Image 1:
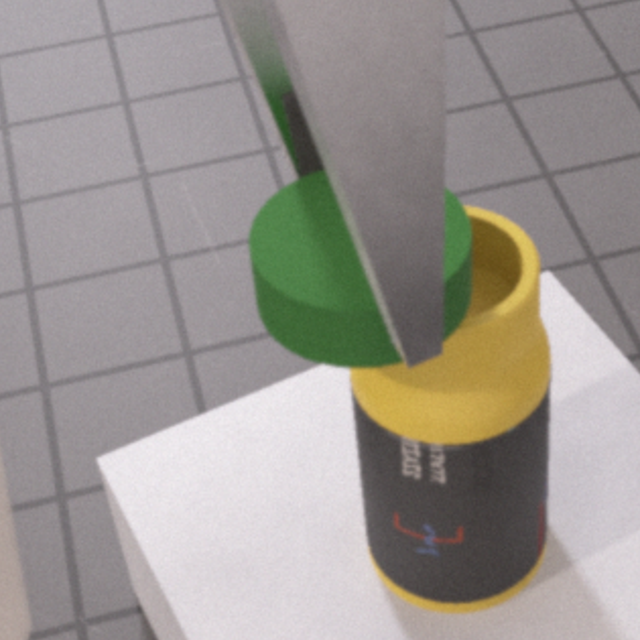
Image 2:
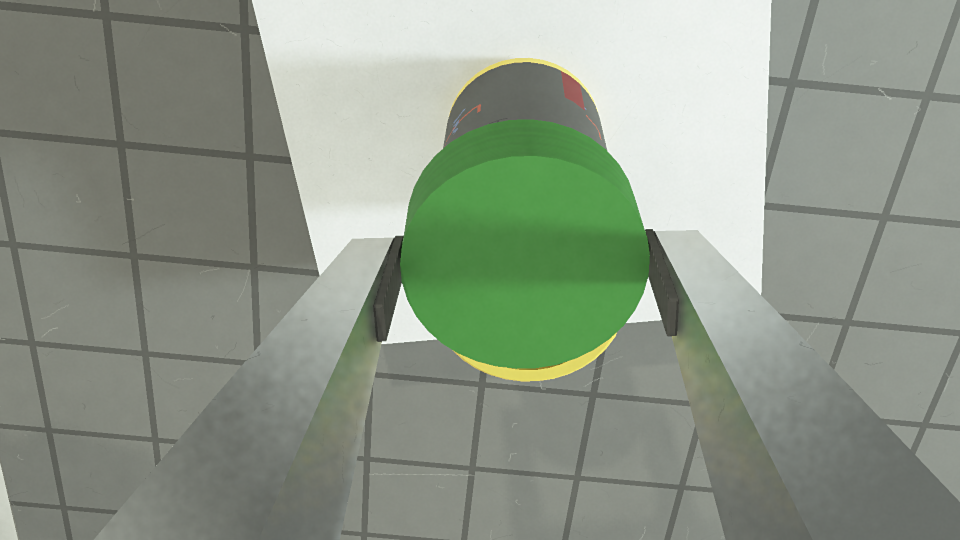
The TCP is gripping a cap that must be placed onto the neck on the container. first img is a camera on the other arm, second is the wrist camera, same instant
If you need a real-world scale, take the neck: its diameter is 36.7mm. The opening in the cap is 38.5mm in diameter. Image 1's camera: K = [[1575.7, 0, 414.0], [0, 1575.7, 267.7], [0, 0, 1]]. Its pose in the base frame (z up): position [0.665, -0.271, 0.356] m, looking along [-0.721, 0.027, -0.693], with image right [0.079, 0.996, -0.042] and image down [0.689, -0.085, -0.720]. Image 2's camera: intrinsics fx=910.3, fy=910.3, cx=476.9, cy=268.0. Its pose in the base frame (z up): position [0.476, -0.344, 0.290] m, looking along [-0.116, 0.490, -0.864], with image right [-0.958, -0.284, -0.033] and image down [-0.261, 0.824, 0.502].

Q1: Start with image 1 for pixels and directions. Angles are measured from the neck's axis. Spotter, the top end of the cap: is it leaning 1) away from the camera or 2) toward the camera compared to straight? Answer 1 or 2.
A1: 1
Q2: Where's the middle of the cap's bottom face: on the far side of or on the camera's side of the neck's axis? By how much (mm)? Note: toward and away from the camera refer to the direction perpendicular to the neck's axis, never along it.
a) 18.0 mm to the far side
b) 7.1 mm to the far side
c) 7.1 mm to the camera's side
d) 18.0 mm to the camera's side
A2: c
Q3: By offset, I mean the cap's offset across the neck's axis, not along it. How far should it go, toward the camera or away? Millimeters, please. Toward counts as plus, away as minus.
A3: -7.1 mm
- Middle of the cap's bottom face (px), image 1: (364, 292)
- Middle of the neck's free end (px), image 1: (446, 264)
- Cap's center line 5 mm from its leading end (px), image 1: (362, 273)
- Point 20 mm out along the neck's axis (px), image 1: (442, 186)
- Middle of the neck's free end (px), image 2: (528, 306)
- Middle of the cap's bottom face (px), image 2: (521, 226)
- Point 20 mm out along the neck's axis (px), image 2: (530, 369)
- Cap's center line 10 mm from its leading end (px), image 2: (523, 254)
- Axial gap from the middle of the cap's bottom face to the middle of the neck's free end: 0.9 mm
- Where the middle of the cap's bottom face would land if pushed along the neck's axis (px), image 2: (521, 224)
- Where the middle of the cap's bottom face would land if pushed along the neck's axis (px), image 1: (364, 296)
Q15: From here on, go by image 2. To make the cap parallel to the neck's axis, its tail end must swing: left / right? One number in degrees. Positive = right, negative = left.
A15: -1.3
